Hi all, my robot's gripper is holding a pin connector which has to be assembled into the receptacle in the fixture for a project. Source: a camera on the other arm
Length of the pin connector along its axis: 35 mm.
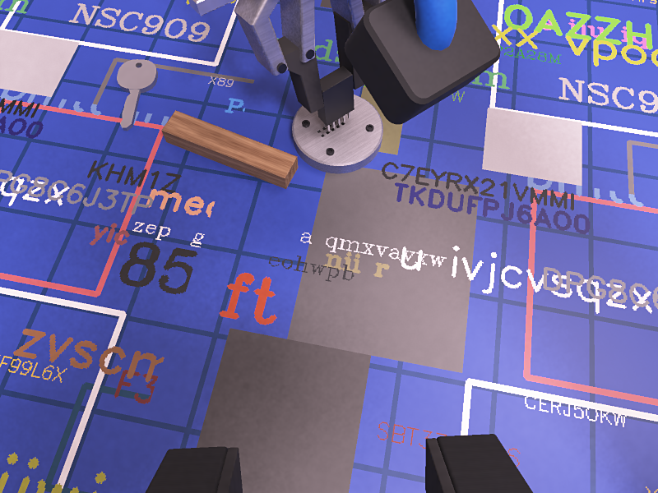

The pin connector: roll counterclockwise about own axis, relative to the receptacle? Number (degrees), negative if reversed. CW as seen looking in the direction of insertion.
-1.1

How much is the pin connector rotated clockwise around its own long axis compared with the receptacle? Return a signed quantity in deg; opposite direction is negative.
1.1

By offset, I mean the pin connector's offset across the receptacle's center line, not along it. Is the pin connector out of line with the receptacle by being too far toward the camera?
No

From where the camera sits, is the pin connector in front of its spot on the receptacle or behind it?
behind

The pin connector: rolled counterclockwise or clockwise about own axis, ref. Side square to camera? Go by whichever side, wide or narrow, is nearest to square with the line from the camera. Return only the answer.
counterclockwise

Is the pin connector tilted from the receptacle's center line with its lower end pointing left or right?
right

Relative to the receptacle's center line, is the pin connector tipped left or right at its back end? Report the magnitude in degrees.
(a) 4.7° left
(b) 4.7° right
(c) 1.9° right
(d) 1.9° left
a
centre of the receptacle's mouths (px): [331, 127]
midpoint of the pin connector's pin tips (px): [337, 122]
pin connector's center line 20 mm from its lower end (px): [335, 98]
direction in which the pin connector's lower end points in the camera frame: [0.07, 0.42, 0.90]
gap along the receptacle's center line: 2 mm
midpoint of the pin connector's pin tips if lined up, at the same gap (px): [331, 125]
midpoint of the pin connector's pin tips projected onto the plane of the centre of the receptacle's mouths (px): [337, 123]
